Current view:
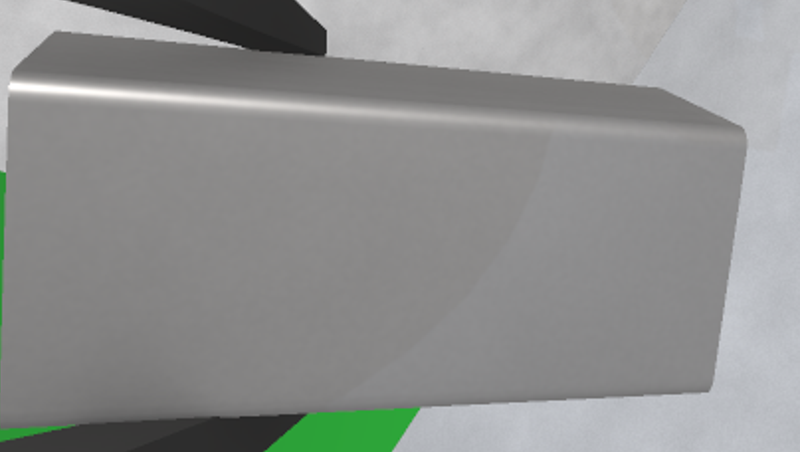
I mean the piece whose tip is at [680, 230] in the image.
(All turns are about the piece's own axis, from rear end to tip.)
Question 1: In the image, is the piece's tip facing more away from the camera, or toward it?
Away
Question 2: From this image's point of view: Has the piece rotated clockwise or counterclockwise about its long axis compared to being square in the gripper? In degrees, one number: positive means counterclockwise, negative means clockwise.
-15.0
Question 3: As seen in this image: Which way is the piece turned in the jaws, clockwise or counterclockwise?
Clockwise
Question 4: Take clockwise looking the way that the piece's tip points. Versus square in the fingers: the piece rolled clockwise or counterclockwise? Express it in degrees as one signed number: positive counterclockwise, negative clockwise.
-15.0
